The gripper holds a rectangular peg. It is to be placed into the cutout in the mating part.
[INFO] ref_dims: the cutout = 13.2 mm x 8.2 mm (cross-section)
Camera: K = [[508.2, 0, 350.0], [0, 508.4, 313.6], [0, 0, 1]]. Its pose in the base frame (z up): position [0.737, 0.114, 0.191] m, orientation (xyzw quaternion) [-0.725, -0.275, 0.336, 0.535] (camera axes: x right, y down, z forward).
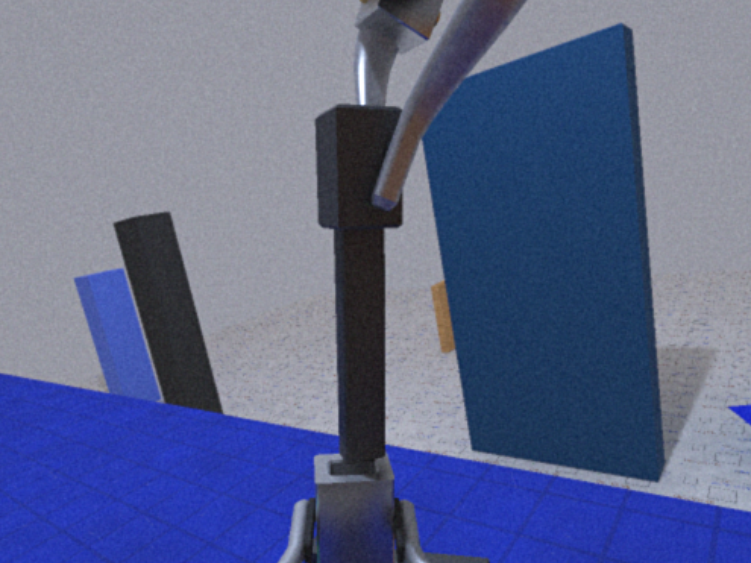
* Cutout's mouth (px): [352, 466]
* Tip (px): [362, 456]
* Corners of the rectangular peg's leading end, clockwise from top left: [341, 455], [375, 448], [383, 457], [348, 464]
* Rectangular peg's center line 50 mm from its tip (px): [359, 288]
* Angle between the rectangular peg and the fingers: 22.8°
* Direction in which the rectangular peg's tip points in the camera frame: [0.02, 0.98, 0.21]
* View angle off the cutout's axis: 62.6°
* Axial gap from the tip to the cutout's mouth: 1.5 mm
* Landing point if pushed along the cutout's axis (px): [362, 461]
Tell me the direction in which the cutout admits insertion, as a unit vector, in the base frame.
[-0.10, -0.15, -0.98]
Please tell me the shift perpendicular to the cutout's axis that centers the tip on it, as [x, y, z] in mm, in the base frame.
[0.8, -4.3, 0.6]
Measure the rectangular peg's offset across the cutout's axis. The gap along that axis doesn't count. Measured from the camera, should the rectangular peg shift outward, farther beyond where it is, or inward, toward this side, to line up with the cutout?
Inward
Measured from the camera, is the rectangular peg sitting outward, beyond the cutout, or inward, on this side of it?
Outward
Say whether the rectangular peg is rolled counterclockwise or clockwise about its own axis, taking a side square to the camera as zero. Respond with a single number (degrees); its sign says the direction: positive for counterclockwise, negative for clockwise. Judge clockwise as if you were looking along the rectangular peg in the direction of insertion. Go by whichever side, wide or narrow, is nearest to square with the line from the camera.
21.0
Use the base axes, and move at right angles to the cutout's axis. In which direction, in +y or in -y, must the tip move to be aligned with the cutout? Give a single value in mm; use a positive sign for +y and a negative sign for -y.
-4.3
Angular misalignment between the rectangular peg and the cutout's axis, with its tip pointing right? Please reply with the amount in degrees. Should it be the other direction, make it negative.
0.1
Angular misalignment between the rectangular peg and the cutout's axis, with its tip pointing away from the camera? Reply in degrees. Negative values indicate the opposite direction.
1.6
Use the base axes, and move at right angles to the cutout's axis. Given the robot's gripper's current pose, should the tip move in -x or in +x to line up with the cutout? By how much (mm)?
+x, 0.8 mm
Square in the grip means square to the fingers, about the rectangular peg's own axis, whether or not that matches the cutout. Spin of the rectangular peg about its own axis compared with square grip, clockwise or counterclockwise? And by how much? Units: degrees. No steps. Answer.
Clockwise, 2.5°
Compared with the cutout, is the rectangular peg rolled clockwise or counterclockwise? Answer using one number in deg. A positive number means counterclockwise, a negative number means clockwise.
15.7
